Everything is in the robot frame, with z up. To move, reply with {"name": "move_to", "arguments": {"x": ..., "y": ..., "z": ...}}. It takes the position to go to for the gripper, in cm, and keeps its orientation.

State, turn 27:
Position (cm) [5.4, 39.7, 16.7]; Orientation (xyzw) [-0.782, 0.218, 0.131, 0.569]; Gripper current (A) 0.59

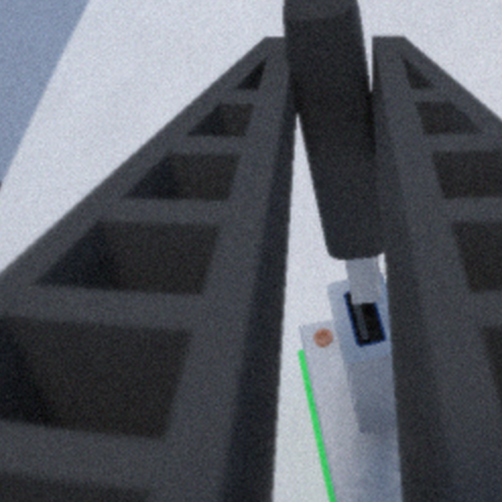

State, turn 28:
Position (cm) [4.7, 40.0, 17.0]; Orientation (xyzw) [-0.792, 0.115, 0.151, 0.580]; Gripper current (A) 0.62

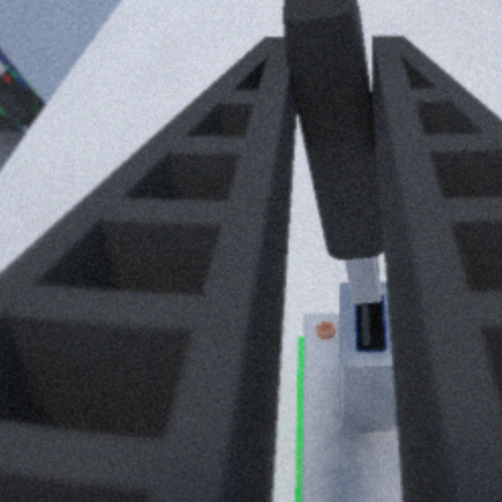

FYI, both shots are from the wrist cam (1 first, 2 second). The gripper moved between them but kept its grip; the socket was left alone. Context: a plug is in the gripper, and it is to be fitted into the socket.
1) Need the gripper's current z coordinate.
17.0
